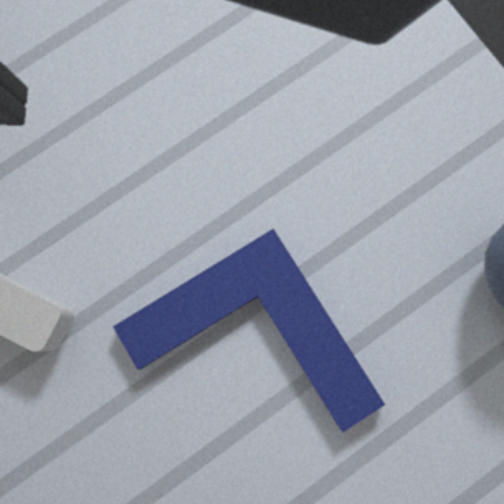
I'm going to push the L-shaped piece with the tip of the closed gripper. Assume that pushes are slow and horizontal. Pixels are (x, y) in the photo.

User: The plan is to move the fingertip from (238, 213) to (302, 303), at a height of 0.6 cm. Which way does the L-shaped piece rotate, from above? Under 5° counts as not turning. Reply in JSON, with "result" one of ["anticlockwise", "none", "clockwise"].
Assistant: {"result": "clockwise"}

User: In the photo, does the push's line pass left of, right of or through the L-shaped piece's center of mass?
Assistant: Right of it

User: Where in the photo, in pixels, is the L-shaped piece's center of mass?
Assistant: (258, 321)
